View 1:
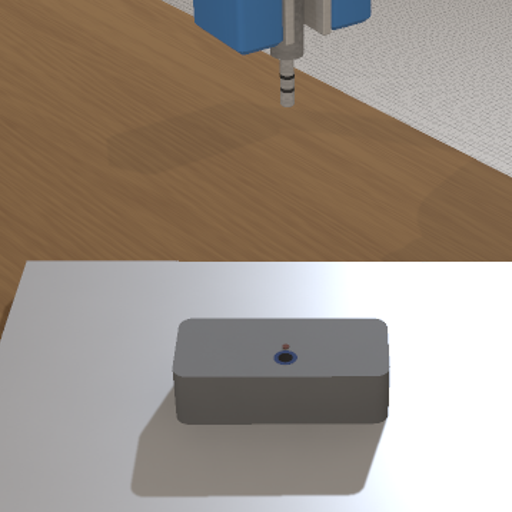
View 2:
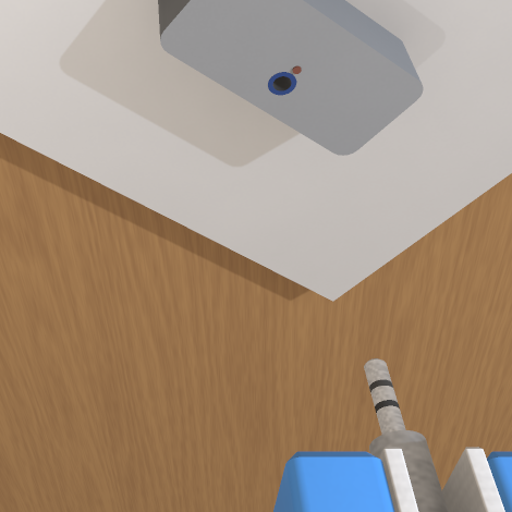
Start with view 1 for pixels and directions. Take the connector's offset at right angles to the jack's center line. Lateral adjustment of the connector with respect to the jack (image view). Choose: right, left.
Left

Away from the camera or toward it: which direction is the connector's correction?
Toward the camera.

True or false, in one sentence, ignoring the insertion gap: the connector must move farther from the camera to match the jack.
False, it must not move farther from the camera.

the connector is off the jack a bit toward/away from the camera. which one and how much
away, 3 mm
